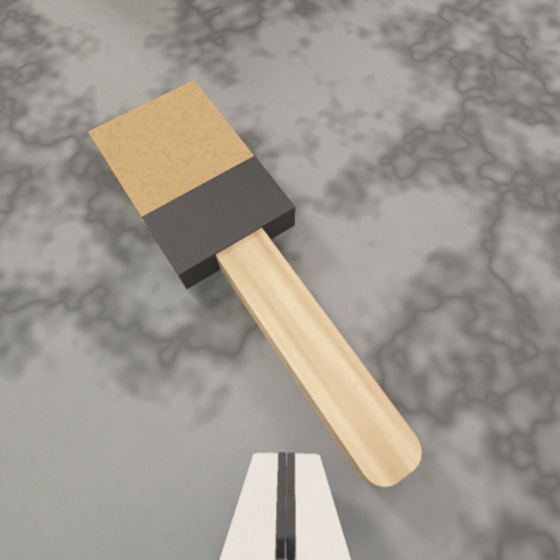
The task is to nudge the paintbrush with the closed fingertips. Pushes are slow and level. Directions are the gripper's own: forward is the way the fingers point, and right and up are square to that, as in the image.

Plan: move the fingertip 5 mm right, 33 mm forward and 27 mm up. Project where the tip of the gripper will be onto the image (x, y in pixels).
(304, 318)

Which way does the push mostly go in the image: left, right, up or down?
up

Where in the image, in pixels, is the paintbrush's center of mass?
(231, 235)

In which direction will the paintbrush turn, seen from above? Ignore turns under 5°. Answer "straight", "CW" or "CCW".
CCW
